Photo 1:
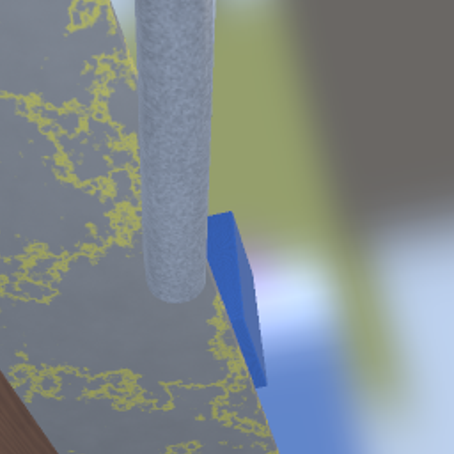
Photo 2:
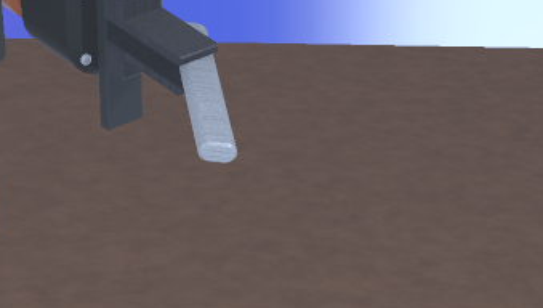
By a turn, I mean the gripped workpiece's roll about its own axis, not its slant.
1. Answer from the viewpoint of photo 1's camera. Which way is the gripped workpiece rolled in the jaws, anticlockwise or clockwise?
anticlockwise
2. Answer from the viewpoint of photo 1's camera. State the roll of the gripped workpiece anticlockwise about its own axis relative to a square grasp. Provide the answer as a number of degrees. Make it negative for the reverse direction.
8
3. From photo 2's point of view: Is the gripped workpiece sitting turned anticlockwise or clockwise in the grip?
clockwise
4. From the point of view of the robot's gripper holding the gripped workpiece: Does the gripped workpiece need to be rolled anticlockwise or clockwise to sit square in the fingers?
clockwise
